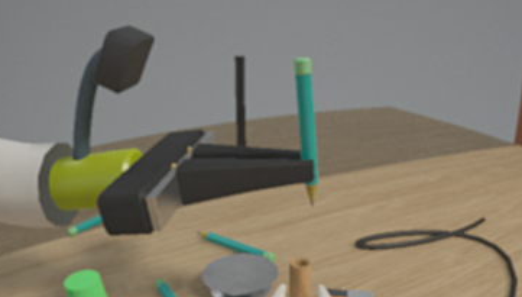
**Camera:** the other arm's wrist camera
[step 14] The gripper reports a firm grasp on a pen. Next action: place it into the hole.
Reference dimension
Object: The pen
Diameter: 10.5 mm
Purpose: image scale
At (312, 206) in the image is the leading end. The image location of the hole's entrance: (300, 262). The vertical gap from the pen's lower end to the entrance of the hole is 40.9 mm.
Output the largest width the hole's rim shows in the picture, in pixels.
15 px
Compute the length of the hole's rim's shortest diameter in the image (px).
7 px
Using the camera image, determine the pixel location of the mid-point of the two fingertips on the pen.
(314, 166)
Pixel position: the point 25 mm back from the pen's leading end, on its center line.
(310, 173)
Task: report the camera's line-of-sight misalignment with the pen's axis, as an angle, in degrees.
64°
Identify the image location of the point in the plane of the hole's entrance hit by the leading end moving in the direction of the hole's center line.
(311, 257)
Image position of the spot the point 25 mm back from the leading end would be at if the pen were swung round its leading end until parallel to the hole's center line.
(313, 172)
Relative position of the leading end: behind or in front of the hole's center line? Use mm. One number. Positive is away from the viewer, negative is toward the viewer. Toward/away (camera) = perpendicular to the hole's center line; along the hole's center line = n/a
8.4
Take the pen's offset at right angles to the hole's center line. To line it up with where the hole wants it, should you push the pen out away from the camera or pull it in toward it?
Pull in
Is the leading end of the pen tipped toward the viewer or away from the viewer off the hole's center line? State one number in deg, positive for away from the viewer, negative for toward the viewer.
3
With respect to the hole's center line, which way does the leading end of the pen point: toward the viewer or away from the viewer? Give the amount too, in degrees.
away, 3°
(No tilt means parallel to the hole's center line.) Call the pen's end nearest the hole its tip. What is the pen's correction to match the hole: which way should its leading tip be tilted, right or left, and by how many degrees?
Left, 5 degrees
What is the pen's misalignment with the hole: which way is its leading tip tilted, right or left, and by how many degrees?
Right, 5 degrees
